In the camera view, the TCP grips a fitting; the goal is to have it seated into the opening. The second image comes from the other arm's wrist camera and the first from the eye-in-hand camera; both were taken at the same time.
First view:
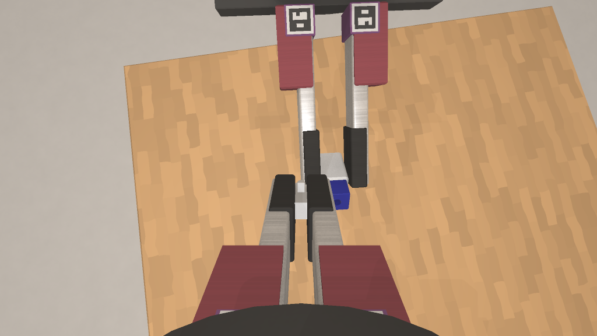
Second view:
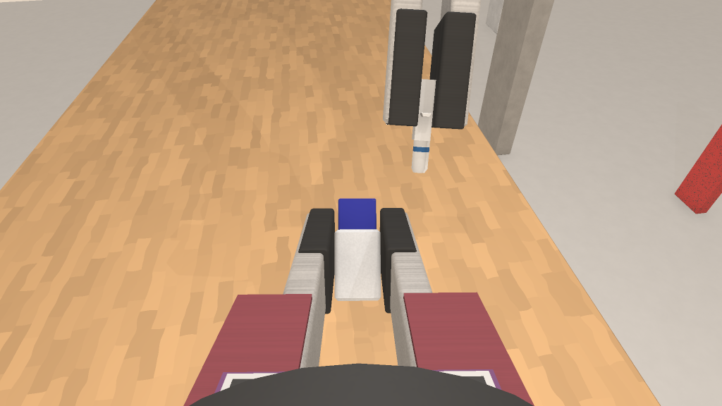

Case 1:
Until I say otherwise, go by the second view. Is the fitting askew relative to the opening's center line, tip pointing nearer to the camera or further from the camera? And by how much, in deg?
Further, 18.7°
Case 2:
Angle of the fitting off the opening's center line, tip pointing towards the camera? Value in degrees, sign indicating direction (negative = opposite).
-18.7
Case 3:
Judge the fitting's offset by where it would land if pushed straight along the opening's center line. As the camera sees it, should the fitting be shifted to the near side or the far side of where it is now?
the far side
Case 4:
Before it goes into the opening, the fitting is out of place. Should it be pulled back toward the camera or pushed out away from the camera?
Pushed out
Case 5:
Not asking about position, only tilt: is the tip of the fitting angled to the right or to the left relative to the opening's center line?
Left
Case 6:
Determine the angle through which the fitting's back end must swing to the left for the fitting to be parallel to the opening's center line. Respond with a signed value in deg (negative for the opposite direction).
5.2
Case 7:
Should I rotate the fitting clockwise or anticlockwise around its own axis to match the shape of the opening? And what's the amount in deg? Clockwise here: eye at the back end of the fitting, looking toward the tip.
Can't tell exactly from this view: somewhere between 14.0° clockwise and 16.0° anticlockwise. I'd look again from closer, or from another side.
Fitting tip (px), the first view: [301, 183]
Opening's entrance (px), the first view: [337, 202]
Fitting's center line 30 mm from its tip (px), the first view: [301, 207]
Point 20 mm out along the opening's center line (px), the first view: [342, 227]
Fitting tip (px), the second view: [417, 172]
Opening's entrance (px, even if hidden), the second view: [357, 200]
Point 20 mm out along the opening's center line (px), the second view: [356, 155]
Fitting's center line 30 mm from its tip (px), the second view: [425, 89]
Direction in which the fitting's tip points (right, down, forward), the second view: [-0.06, 0.98, 0.19]
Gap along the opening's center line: 7.2 mm
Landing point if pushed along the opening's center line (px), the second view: [418, 191]
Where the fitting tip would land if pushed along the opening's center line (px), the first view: [300, 174]
